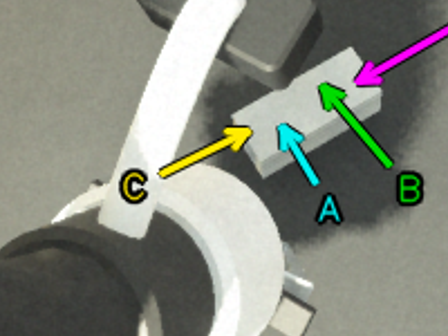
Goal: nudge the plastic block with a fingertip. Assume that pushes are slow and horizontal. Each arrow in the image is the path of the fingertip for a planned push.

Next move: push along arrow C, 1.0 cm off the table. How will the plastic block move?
It slides along with almost no turn.
